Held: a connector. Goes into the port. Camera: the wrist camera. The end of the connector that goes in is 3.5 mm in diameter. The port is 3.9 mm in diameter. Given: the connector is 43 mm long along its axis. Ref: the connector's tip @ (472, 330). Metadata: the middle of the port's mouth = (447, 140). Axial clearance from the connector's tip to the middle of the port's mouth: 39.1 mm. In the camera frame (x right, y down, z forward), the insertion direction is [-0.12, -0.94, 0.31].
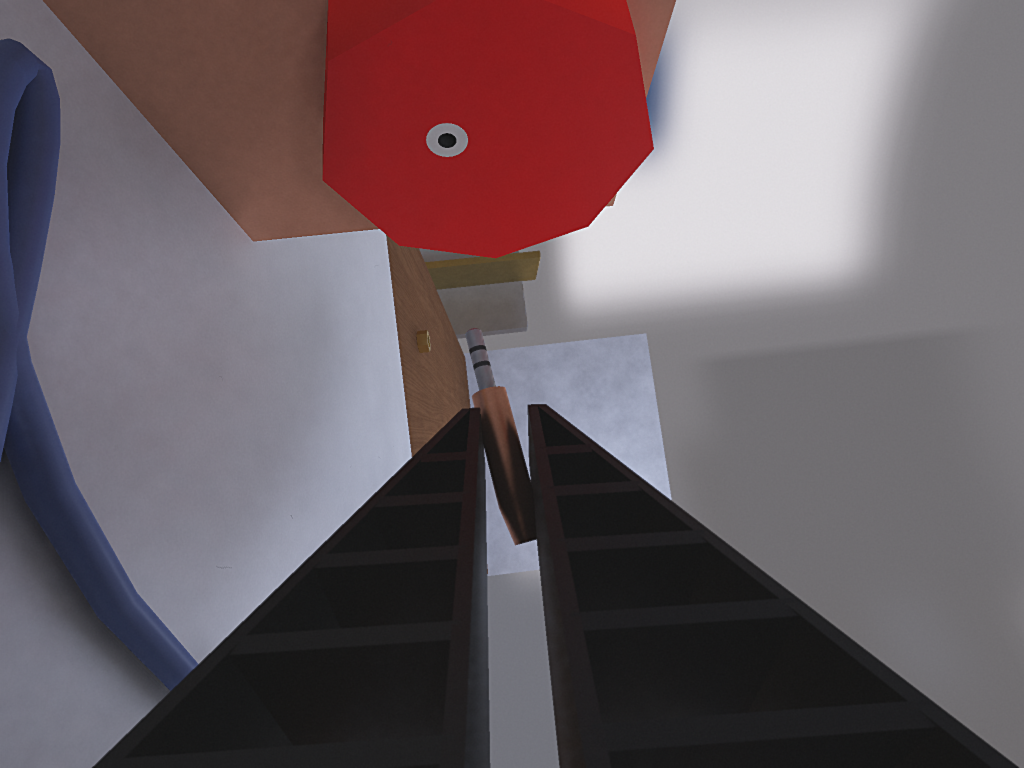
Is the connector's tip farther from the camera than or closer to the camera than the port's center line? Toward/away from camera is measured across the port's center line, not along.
farther
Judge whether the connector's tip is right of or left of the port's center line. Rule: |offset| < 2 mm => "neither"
neither
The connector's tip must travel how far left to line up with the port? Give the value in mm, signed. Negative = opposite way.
1.4
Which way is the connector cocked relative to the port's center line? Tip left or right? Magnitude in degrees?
left, 7.9°
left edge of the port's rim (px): (437, 141)
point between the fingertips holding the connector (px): (505, 436)
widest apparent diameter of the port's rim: 19 px
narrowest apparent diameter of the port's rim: 15 px
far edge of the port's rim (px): (448, 147)
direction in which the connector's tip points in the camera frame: [-0.25, -0.92, 0.30]
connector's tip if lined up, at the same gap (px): (463, 306)
